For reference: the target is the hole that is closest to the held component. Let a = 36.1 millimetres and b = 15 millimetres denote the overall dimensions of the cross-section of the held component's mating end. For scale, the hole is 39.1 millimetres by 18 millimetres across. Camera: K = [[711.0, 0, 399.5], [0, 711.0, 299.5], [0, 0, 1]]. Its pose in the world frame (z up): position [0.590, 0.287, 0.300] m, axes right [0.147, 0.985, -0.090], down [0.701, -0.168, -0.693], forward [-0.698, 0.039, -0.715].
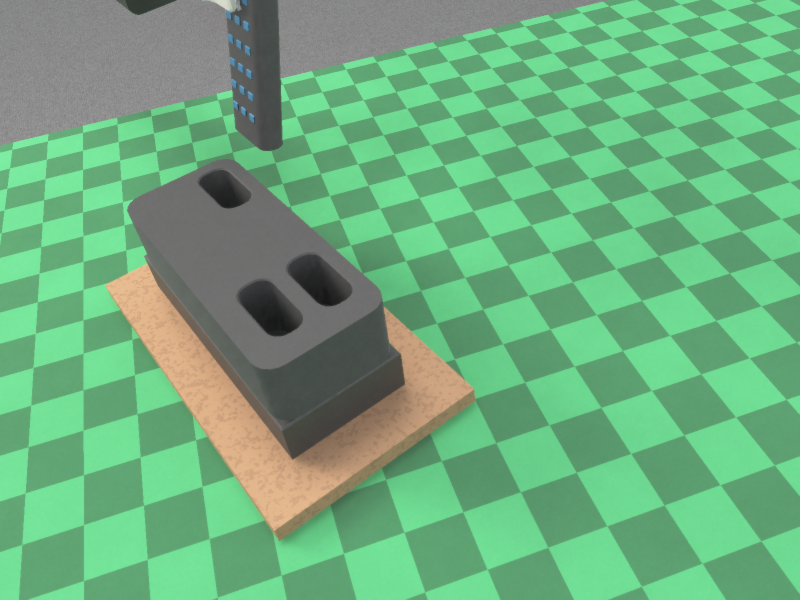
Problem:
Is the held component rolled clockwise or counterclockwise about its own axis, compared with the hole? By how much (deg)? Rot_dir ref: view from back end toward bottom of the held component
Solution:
0.0°

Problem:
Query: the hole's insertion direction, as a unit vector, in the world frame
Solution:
[0.00, 0.00, -1.00]

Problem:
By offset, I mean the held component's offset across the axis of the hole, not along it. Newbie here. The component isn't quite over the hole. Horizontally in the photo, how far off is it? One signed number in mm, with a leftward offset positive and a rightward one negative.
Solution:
-26 mm

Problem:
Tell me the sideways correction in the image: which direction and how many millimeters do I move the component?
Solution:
Left, 26 mm

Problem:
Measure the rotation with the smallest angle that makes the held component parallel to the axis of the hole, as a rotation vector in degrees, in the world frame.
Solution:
[10, 5, 0]

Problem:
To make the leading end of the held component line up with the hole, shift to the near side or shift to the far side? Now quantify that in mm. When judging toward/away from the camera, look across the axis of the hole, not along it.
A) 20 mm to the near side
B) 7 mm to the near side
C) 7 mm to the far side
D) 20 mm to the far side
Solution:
A

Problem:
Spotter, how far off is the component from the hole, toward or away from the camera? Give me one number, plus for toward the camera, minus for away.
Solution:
-20 mm

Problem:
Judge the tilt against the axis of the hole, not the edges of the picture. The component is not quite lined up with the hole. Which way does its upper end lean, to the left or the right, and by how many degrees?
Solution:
To the right, 11.0°

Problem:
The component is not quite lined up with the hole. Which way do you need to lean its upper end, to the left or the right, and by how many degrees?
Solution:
To the left, 11.0°

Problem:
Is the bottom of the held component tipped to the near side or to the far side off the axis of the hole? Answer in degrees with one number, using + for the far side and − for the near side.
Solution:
-3.3

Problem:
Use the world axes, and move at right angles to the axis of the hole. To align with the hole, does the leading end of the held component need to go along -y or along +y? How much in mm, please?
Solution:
22 mm -y

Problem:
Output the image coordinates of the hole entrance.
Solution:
[224, 187]

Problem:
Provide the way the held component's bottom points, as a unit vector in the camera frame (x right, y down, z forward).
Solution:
[-0.07, 0.77, 0.63]

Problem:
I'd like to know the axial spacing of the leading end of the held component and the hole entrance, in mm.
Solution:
13

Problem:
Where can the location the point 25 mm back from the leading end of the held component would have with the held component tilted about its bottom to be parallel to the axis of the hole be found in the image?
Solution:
[247, 97]

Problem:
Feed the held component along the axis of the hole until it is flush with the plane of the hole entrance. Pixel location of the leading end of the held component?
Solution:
[264, 156]
